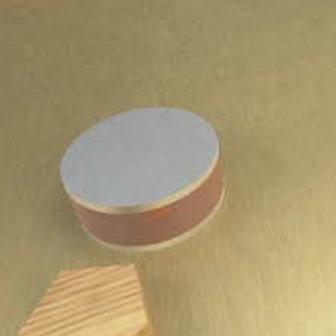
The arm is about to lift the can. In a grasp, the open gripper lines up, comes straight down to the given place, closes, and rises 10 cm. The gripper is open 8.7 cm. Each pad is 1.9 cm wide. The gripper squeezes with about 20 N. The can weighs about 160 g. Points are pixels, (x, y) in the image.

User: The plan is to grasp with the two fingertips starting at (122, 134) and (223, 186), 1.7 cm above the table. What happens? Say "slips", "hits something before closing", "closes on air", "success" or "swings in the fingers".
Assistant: success
